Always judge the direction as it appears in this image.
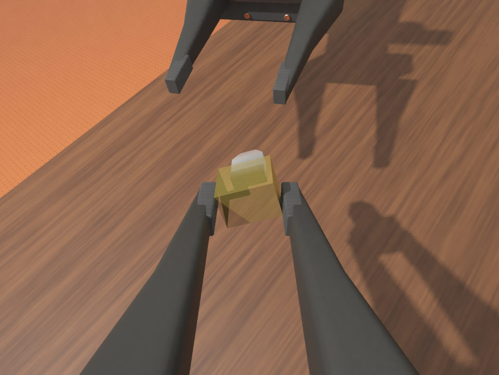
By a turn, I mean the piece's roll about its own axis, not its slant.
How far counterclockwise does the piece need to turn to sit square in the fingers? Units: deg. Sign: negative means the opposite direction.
-17
